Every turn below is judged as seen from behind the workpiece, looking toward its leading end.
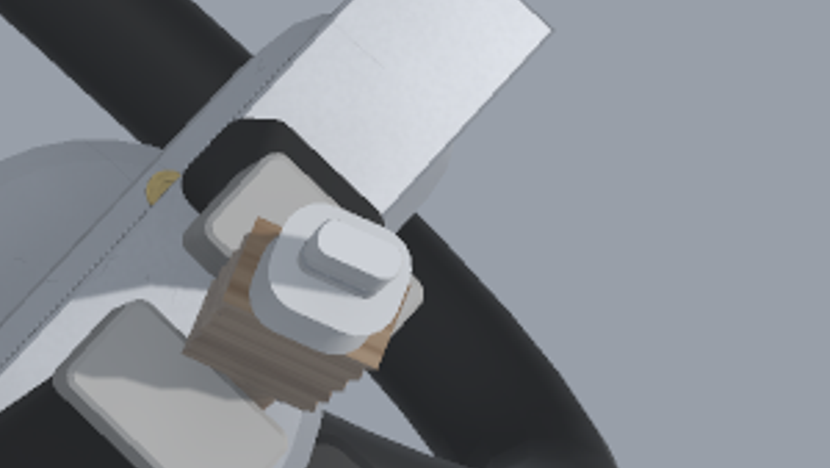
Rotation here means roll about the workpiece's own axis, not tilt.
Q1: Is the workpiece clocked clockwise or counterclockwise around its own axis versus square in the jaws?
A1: clockwise
